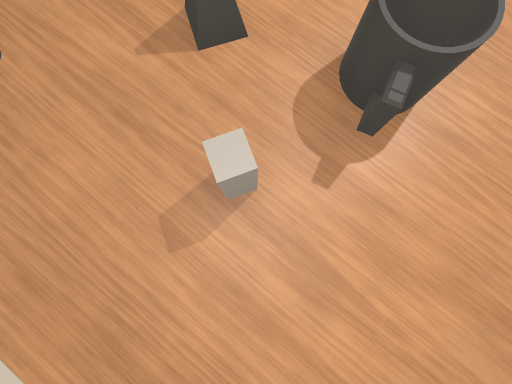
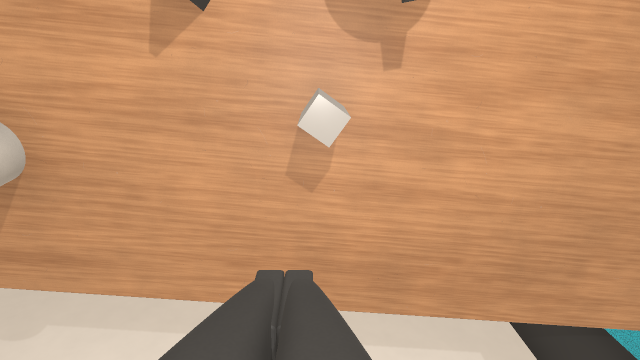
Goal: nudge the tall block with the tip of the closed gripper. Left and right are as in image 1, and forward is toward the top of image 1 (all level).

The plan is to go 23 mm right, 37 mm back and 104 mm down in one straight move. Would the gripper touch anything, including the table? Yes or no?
No
